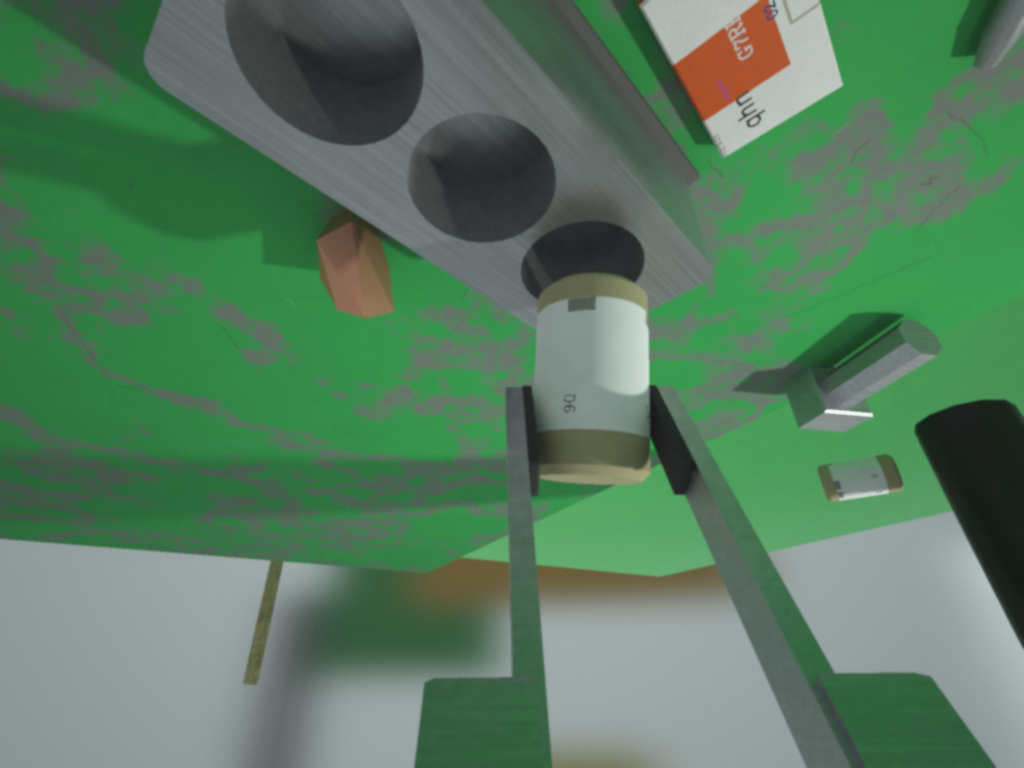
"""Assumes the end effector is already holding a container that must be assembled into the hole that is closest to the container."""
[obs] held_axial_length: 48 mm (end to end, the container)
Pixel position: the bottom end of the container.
(592, 295)
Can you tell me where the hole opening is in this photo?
(581, 269)
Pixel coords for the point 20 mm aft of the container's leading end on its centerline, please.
(590, 367)
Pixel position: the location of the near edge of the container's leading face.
(587, 273)
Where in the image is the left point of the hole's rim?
(521, 279)
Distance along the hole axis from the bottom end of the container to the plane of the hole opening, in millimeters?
9 mm
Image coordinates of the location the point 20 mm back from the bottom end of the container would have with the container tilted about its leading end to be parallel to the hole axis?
(600, 358)
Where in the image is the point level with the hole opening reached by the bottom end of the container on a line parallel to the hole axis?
(588, 269)
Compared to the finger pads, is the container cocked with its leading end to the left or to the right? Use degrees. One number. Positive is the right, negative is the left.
4
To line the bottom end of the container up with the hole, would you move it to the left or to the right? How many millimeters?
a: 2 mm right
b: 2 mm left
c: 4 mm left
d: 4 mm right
b
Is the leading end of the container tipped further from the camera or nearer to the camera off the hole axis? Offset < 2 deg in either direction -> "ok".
nearer
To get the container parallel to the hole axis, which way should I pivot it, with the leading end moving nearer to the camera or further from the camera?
further
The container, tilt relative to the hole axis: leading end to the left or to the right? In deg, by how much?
8 deg right
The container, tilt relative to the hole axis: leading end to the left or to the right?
right
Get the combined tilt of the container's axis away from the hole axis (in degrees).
16
